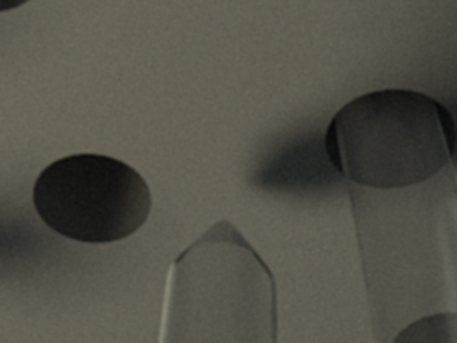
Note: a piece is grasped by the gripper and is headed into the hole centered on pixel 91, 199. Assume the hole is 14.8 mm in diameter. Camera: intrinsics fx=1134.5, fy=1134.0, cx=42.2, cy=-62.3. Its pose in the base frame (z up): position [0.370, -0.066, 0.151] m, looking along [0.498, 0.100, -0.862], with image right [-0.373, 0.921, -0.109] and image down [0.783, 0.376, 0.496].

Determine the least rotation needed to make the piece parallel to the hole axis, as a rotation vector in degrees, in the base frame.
[-7, 7, 0]
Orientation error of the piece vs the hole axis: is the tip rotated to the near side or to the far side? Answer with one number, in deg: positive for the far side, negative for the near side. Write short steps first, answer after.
If it were straight, the piece would be seen about 44° from end-on
It's seen about 35° from end-on
Its tail end leans 44 - 35 = 9° to the near side, so its tip points to the far side
=> 9
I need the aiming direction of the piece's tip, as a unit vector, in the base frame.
[0.12, 0.12, -0.98]
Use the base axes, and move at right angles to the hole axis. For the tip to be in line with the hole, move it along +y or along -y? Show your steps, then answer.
Move right ≈ -15.8 mm, along [-0.40, 0.92, 0.00]
Move to the far side ≈ 3.6 mm, along [0.92, 0.40, 0.00]
y: -15.8 × 0.92 + 3.6 × 0.4 = -13.1 mm
=> -y
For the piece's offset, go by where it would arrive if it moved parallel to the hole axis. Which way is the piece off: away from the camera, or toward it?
toward
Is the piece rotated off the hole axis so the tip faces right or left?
Right
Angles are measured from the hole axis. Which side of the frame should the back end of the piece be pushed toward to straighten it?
Right
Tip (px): x=223, y=230
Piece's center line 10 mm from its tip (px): x=221, y=285
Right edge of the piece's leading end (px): x=236, y=232
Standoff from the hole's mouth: 7.8 mm
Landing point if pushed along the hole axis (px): x=222, y=184
